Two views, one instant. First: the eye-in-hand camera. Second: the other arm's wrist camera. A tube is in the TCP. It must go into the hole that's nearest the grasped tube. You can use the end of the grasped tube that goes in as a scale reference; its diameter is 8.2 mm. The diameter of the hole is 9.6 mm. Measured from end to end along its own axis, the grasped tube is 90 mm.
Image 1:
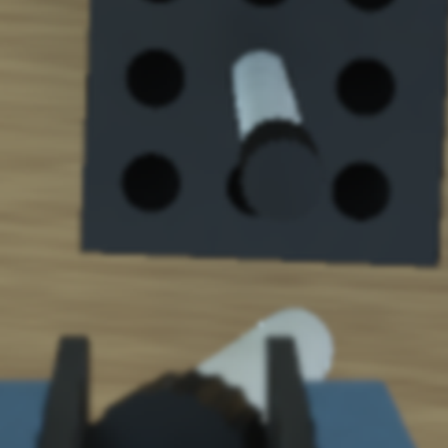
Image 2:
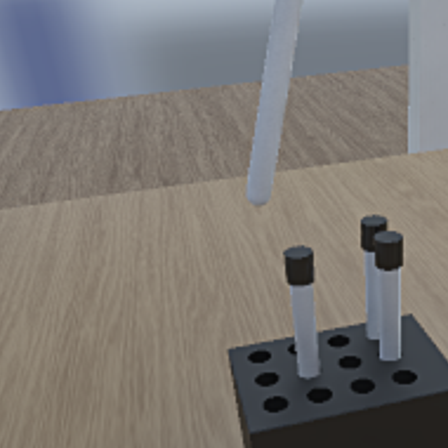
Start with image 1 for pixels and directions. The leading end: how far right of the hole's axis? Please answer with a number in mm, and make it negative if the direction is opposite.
2

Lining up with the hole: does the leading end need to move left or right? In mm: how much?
2 mm left

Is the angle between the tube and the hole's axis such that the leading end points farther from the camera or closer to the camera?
Farther

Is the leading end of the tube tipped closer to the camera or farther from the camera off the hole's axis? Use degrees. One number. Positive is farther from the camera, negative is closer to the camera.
20

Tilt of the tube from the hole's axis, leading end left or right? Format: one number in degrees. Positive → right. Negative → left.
6

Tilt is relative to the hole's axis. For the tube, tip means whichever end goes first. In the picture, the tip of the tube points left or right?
right

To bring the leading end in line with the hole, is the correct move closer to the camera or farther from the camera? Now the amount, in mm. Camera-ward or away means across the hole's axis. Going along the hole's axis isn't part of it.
4 mm farther

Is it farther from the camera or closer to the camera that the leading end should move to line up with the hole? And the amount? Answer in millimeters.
4 mm farther
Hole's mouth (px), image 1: (256, 187)
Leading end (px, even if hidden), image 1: (297, 346)
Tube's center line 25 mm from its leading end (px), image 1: (276, 369)
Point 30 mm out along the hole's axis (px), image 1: (267, 255)
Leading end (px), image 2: (256, 205)
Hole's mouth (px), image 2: (267, 379)
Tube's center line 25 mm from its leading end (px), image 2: (269, 125)
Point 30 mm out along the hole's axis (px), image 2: (258, 310)
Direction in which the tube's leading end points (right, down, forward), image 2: [-0.19, 0.93, 0.32]
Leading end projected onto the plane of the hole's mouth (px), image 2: (278, 378)
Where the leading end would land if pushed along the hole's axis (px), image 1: (261, 161)

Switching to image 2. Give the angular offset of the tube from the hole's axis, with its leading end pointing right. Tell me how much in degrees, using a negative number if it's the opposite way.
-16

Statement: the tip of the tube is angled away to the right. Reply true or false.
false
